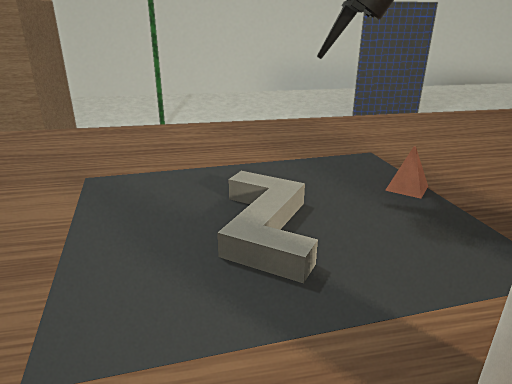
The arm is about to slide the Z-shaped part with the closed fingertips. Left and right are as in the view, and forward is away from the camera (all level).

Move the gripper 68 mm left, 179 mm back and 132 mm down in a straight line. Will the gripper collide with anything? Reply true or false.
true
